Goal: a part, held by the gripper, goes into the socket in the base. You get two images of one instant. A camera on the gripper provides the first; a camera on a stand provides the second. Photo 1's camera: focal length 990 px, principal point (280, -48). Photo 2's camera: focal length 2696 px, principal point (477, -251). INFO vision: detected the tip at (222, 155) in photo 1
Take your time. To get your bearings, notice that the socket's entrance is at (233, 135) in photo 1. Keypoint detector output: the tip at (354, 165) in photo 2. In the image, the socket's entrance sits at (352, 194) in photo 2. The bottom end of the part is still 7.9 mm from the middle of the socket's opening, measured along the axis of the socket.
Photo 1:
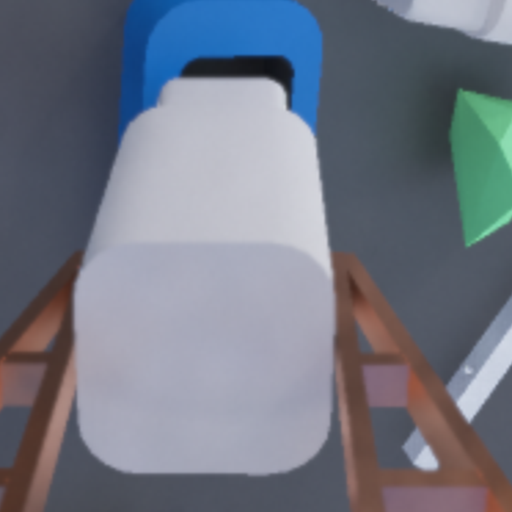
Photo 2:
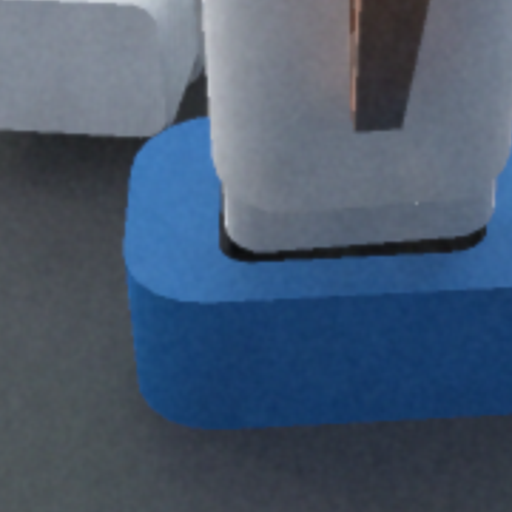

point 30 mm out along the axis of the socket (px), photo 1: (289, 204)
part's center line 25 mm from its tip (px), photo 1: (216, 226)
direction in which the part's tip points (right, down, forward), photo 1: [-0.02, -0.24, 0.97]
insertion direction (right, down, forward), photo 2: [0.02, 0.87, 0.49]
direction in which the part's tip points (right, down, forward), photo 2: [-0.05, 0.67, 0.74]
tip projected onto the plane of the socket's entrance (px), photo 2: (357, 219)
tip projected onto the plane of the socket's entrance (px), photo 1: (210, 139)
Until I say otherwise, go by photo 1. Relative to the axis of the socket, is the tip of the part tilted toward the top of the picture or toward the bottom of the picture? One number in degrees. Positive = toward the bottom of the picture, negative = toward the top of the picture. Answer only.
-1
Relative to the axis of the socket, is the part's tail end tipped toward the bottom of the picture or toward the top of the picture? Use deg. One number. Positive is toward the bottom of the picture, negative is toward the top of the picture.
1
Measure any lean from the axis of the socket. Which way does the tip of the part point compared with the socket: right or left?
Right
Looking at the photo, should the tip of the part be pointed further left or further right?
It should be pointed further left.
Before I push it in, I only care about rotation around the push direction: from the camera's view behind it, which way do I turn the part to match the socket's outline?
Clockwise
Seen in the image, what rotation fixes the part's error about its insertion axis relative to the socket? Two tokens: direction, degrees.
clockwise 4
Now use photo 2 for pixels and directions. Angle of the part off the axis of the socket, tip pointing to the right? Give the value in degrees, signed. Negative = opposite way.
-3
